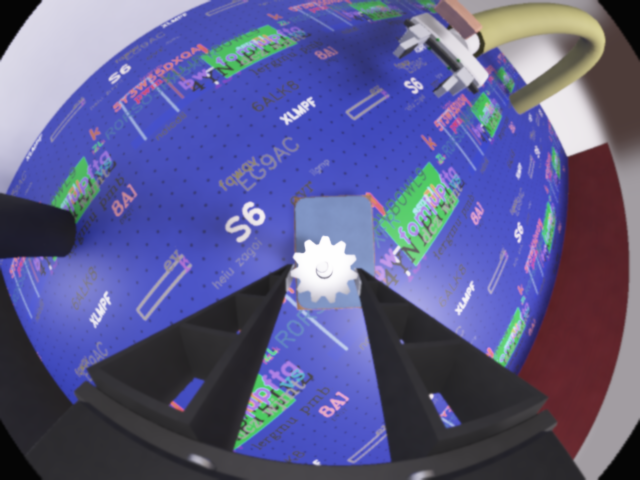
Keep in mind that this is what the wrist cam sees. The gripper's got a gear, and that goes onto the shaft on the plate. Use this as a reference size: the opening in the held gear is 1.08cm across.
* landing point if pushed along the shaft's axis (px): [324, 267]
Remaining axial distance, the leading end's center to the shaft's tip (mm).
Can't tell exactly when looking along the axis: about 9 to 27 mm. A look from the side would help.
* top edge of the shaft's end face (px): [322, 260]
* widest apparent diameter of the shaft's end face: 11 px
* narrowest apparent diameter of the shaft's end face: 11 px
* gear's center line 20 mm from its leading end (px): [324, 270]
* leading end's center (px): [324, 268]
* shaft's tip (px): [322, 266]
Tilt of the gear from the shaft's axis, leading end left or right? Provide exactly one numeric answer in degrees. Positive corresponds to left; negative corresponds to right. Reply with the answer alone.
0
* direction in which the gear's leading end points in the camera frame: [0.02, 0.08, 1.00]
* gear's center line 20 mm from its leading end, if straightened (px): [324, 270]
